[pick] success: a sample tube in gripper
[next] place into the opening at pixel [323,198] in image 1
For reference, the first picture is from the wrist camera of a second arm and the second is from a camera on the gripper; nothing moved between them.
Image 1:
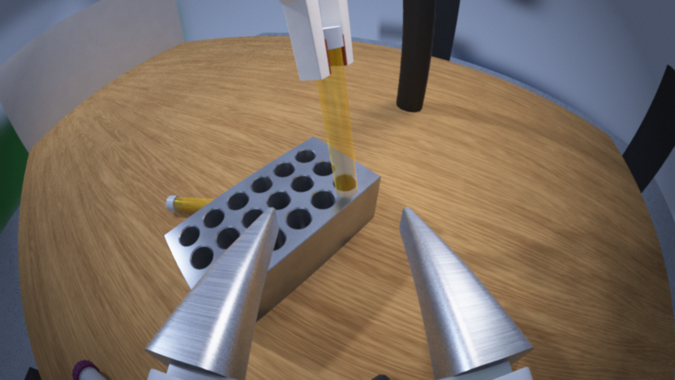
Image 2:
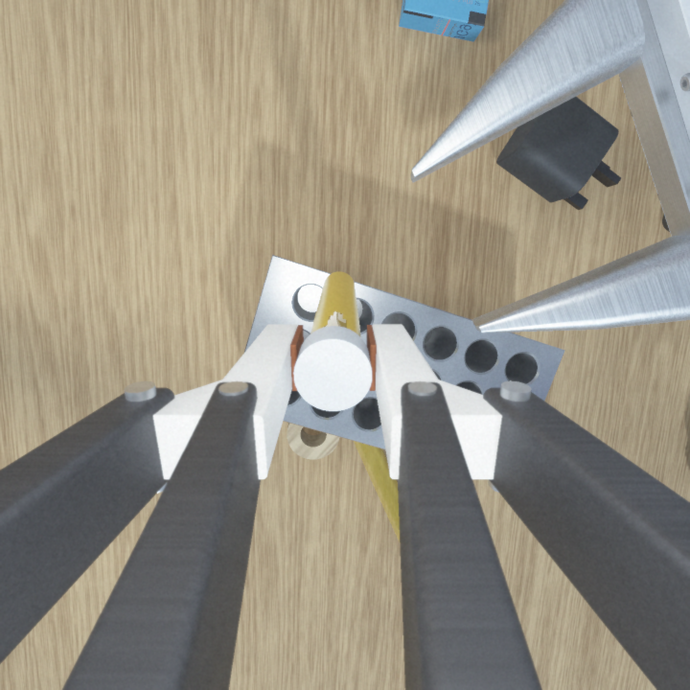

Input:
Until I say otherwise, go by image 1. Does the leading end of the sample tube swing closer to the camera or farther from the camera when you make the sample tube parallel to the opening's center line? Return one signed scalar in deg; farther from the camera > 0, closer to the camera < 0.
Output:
8
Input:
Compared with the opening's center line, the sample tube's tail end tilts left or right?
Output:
Left
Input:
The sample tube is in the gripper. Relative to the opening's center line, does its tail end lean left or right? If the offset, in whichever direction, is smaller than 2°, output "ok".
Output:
Left
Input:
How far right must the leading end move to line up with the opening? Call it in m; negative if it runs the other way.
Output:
-0.017
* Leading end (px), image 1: (347, 190)
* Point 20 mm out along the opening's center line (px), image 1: (321, 179)
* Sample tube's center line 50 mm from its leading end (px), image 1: (337, 124)
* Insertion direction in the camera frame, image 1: [0.01, 0.67, 0.74]
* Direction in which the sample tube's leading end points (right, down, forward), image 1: [0.13, 0.75, 0.64]
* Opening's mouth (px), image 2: (355, 316)
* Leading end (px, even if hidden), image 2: (339, 287)
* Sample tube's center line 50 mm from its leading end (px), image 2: (337, 314)
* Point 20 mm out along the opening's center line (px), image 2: (359, 321)
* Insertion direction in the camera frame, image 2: [-0.07, -0.16, 0.98]
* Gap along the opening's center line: 0.007 m
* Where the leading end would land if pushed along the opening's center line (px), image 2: (338, 286)
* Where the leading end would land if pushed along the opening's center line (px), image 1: (346, 197)
